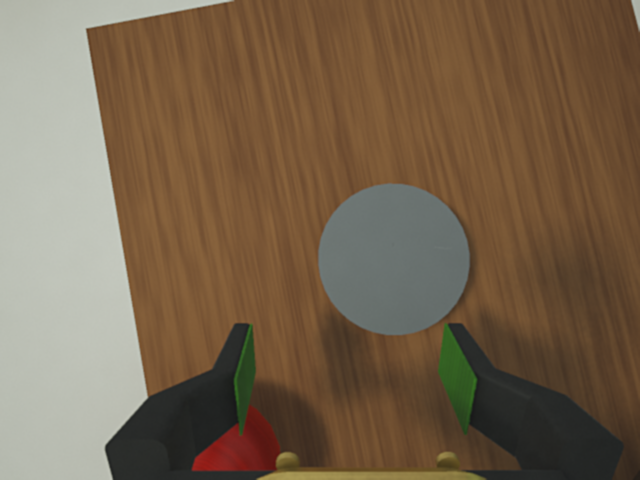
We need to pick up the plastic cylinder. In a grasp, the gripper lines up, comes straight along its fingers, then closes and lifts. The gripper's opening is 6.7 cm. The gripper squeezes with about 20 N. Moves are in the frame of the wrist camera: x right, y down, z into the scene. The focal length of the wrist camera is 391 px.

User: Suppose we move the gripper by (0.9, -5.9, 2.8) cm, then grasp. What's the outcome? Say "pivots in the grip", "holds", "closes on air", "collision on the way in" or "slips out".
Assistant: closes on air
